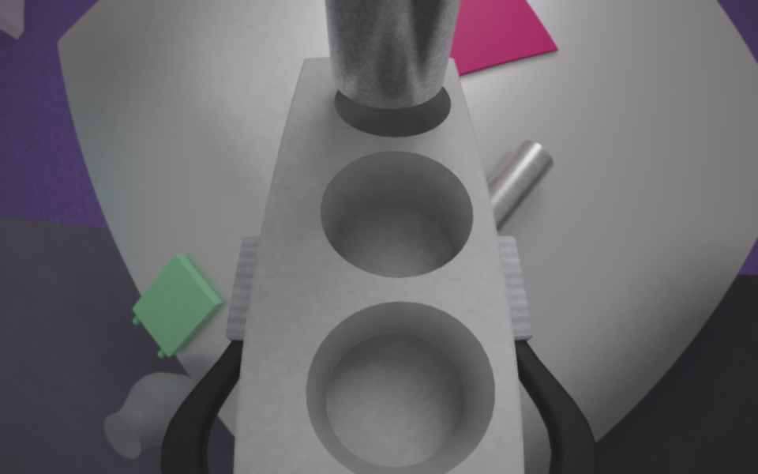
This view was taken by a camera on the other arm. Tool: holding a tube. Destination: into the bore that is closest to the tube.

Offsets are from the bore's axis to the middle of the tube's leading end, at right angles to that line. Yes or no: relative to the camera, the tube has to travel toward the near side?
Yes
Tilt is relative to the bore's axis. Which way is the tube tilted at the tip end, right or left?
Left
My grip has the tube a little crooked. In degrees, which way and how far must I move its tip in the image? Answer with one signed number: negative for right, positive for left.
-2°
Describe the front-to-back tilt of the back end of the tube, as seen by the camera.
Leaning toward the camera
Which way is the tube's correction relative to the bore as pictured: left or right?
Right
